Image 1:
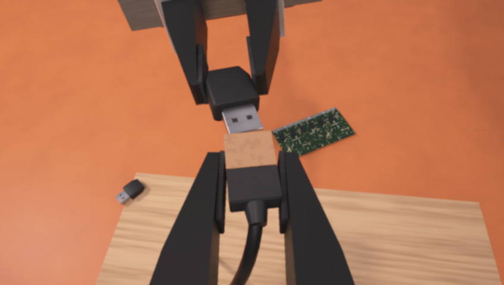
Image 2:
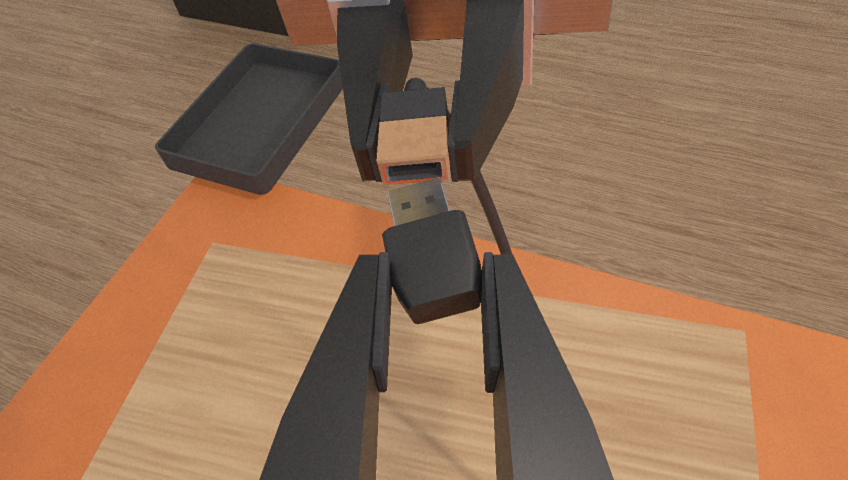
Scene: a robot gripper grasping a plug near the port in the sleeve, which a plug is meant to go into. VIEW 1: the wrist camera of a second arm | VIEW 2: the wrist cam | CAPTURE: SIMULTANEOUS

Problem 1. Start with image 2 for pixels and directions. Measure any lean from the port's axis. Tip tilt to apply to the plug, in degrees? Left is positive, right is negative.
-11°

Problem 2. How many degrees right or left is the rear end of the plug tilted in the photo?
11° right.
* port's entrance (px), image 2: (414, 171)
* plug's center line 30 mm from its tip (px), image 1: (224, 76)
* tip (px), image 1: (246, 135)
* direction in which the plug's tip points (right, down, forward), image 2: [-0.19, -0.78, 0.60]

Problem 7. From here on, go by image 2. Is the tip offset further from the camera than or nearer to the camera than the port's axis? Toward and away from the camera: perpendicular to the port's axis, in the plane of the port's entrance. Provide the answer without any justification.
further

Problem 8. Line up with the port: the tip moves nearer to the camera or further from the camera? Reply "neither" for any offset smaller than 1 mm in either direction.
nearer
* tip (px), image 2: (415, 189)
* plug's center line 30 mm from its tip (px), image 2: (444, 304)
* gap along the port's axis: 3.0 mm

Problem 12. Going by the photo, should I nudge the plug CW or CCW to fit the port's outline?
Nudge it 3° CW.

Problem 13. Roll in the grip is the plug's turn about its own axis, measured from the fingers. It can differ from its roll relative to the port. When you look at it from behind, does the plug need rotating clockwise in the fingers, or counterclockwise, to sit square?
clockwise

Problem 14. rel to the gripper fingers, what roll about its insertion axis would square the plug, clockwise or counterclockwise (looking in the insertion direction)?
clockwise
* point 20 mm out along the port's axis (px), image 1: (241, 93)
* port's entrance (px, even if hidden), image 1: (247, 138)
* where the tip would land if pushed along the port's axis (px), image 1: (247, 142)
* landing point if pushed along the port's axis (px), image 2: (415, 179)

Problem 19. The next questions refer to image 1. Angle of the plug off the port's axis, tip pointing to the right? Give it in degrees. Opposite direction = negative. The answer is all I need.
11
